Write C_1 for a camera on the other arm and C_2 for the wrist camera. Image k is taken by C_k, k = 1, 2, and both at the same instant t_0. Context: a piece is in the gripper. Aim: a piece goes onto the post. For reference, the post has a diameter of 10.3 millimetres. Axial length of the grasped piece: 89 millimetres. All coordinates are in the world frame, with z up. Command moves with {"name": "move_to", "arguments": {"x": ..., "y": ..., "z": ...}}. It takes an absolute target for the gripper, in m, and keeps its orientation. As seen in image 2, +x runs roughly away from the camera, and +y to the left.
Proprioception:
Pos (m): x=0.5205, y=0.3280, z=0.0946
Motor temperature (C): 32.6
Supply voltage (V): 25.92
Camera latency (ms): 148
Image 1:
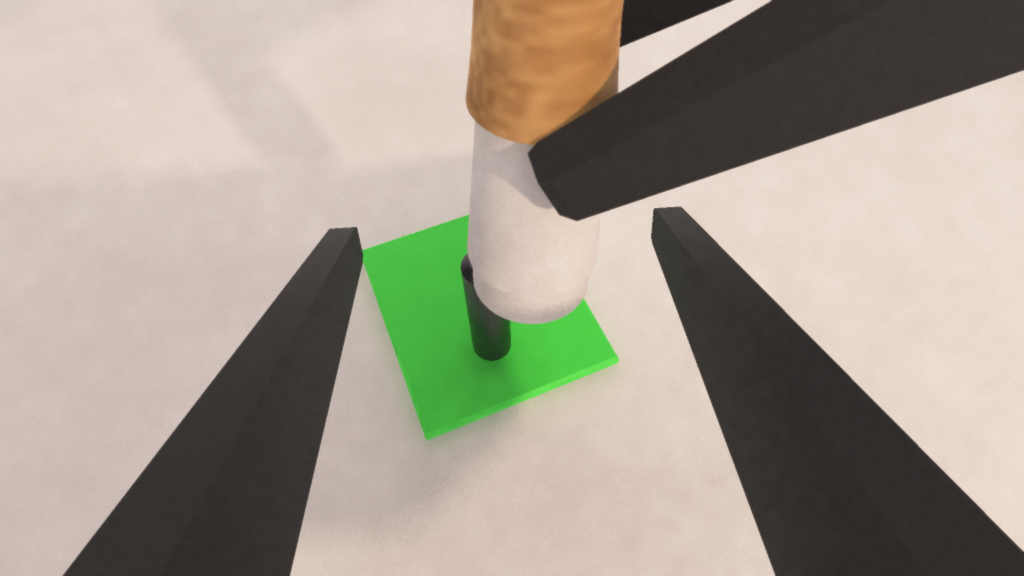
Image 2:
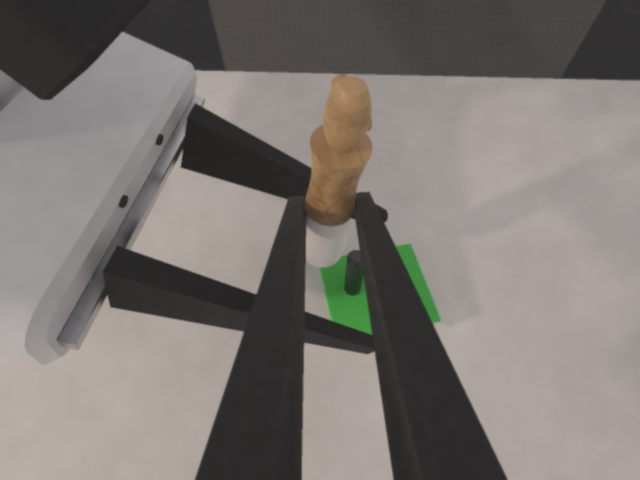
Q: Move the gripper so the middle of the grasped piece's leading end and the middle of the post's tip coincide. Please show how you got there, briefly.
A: Now at x=0.5205, y=0.3280, z=0.0946
Move by x=0.0088, y=-0.0171, z=-0.0180
x: 0.5205 + 0.0088 = 0.5293
y: 0.3280 - 0.0171 = 0.3109
z: 0.0946 - 0.0180 = 0.0766
Final answer: {"name": "move_to", "arguments": {"x": 0.5293, "y": 0.3109, "z": 0.0766}}
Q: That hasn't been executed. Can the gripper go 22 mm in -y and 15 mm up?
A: {"name": "move_to", "arguments": {"x": 0.5205, "y": 0.3060, "z": 0.1096}}
